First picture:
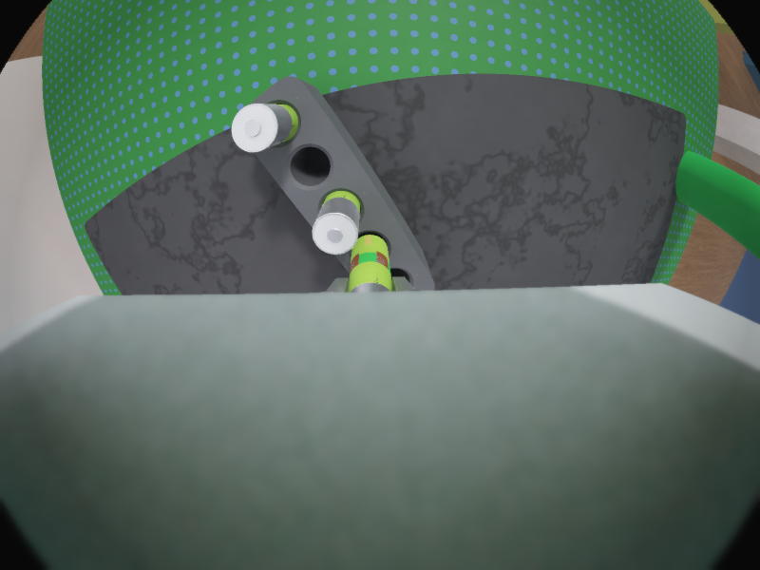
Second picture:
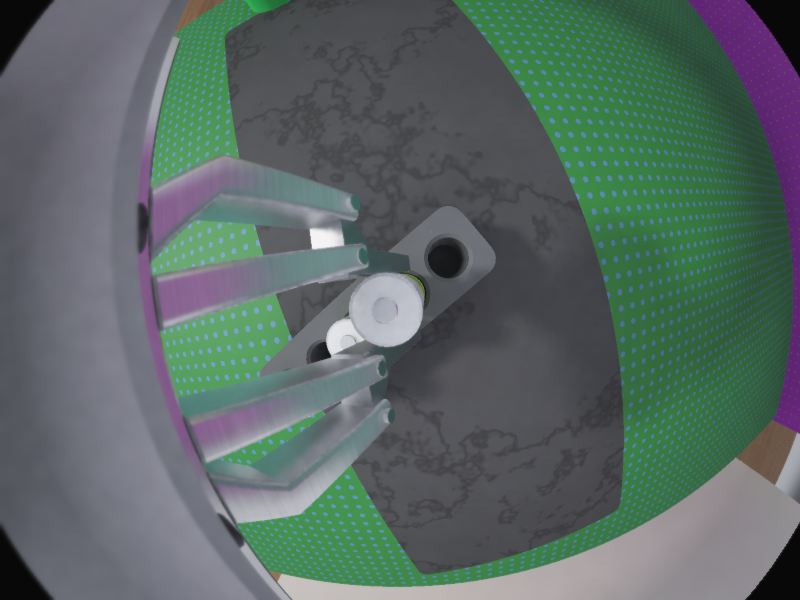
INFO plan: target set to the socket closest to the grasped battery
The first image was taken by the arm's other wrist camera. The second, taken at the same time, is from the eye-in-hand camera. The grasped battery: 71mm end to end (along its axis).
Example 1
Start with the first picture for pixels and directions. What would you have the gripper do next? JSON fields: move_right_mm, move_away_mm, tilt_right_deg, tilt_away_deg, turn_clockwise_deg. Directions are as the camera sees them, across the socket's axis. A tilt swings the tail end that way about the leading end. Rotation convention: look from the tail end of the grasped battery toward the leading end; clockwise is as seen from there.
{"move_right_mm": -0.2, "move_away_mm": 0.3, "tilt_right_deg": 0, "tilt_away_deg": 0, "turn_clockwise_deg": 0}
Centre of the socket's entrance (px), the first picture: (369, 250)
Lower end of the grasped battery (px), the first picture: (369, 250)
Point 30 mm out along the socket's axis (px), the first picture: (369, 278)
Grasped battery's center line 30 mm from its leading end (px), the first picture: (370, 279)
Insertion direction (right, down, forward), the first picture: [-0.04, -0.59, 0.81]
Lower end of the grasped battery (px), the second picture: (404, 294)
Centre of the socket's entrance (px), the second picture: (405, 294)
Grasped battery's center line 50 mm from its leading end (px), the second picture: (393, 303)
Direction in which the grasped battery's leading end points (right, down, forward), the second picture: [0.09, -0.09, 0.99]
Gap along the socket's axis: 0.0012 m
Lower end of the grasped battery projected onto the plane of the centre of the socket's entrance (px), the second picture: (404, 293)
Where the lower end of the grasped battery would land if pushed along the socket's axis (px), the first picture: (369, 249)
